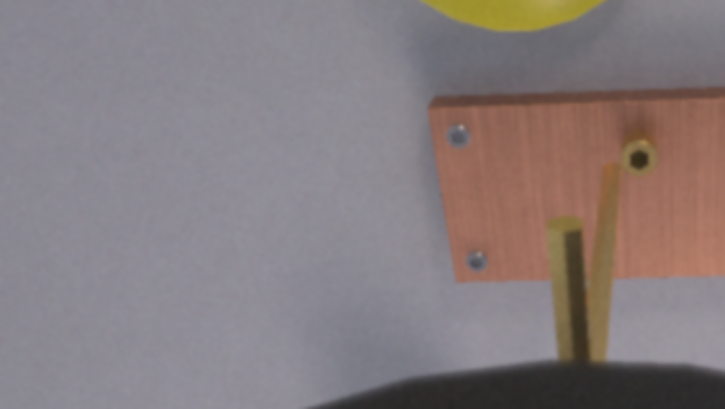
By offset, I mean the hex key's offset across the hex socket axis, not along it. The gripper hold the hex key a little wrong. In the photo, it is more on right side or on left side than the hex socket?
Left side

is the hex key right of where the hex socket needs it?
no

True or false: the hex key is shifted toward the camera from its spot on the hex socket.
True
